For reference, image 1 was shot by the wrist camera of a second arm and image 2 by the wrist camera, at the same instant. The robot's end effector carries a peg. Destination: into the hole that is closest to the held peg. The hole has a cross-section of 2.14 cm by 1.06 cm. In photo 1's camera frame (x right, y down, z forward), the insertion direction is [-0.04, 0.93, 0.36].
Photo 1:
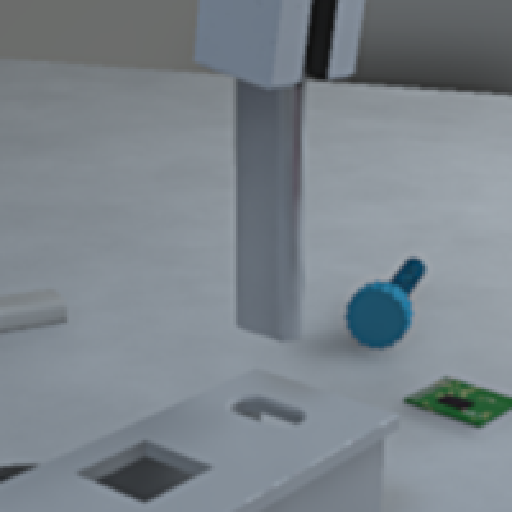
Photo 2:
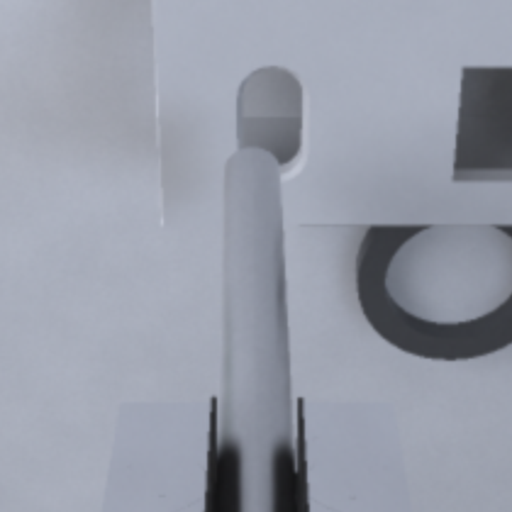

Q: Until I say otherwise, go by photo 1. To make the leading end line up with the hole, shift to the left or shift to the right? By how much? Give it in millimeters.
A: 1 mm left
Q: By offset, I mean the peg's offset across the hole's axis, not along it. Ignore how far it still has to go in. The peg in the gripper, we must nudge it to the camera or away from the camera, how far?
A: To the camera, 4 mm.
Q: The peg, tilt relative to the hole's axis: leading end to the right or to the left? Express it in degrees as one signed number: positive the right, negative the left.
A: 0
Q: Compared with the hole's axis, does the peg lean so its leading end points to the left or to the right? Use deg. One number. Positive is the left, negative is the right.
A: 0
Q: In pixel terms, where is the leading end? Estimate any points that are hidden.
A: (269, 331)
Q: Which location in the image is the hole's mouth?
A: (266, 410)
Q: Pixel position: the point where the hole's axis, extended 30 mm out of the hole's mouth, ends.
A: (266, 302)
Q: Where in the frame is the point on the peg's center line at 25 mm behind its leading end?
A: (269, 238)
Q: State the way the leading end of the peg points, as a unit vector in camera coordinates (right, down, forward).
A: [-0.04, 0.93, 0.36]
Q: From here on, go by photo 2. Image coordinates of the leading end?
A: (252, 198)
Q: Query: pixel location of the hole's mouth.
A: (272, 126)
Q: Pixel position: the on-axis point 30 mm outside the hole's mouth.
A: (276, 217)
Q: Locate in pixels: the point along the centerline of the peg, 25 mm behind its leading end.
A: (253, 287)
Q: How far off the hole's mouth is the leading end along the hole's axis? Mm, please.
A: 20 mm
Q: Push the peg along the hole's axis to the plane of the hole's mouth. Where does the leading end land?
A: (251, 137)
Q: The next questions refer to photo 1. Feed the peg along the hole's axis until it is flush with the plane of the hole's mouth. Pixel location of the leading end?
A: (268, 403)
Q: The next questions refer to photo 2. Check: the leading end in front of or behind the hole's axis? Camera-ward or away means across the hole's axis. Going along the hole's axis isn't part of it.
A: behind
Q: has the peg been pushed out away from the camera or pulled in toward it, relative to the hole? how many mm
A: pushed out away from the camera, 2 mm
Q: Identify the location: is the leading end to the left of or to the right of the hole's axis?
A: left
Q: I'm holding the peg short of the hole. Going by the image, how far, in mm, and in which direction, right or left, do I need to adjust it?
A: 4 mm, right
